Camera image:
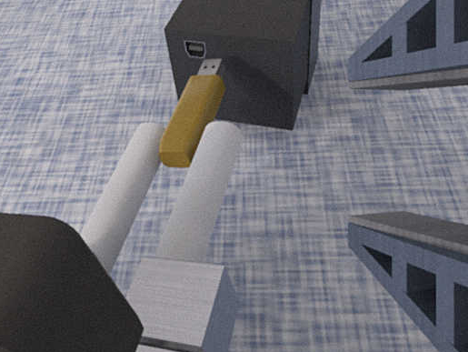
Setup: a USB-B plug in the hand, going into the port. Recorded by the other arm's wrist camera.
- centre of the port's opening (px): (195, 49)
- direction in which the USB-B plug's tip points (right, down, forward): [0.29, -0.68, 0.67]
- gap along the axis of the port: 8 mm
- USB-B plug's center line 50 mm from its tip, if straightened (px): (174, 153)
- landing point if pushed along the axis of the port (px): (221, 53)
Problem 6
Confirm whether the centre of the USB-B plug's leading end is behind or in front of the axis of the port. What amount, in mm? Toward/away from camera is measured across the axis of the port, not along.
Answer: in front, 5 mm
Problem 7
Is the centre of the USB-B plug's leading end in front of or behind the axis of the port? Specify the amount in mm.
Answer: in front, 5 mm
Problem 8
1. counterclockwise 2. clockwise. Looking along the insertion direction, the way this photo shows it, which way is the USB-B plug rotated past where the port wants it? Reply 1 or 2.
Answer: 1
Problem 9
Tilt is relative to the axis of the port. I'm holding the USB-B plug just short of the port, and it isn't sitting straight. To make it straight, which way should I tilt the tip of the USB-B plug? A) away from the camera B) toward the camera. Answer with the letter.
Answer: B
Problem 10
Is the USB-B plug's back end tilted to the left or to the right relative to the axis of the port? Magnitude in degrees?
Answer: right, 1°
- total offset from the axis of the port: 12 mm
